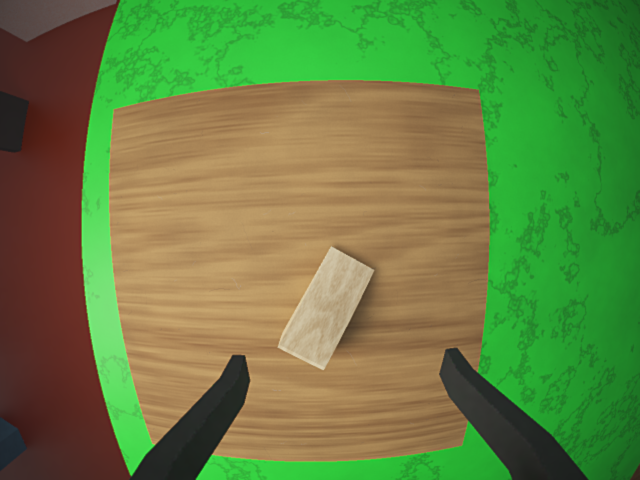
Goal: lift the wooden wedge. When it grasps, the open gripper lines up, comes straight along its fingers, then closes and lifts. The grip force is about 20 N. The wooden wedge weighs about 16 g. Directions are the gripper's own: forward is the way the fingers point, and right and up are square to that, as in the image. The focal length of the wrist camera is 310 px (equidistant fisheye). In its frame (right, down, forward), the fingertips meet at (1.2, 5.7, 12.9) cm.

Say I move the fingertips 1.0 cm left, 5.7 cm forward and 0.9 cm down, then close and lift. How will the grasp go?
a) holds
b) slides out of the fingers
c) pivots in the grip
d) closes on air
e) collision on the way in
a

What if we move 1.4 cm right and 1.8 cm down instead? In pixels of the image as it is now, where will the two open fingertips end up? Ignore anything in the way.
(282, 396) and (460, 385)

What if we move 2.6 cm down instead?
(256, 405) and (431, 399)

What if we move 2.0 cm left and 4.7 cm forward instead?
(231, 313) and (384, 312)

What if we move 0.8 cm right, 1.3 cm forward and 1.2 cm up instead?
(267, 330) and (454, 323)
